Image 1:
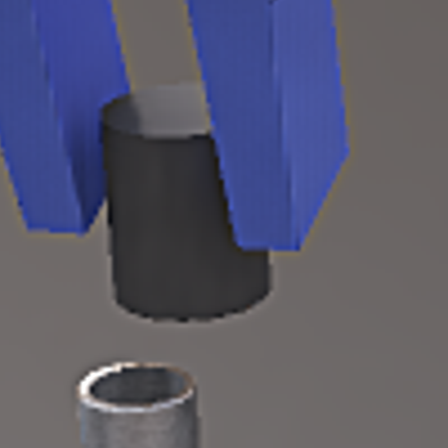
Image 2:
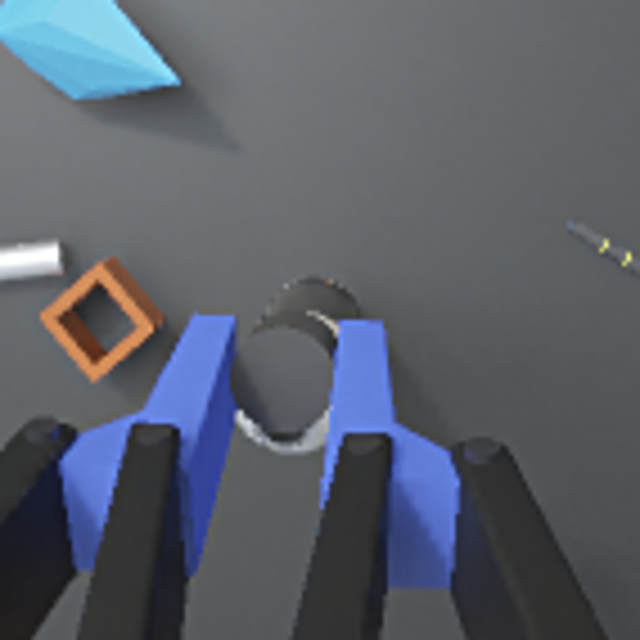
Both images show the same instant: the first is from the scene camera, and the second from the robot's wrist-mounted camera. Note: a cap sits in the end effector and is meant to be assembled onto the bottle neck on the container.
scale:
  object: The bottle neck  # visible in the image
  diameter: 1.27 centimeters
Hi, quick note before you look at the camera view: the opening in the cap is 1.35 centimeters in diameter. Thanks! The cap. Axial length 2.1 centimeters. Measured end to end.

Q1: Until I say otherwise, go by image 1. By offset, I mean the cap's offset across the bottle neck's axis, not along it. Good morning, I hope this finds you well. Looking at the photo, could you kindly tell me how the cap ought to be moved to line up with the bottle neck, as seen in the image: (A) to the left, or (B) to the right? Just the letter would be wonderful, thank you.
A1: A
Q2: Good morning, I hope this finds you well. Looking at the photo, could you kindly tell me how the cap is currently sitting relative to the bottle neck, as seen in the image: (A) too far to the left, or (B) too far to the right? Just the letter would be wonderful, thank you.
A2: B
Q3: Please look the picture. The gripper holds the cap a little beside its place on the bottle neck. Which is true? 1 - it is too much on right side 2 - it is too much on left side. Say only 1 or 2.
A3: 1
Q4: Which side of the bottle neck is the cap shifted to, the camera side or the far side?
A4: The far side, 10.5 mm.
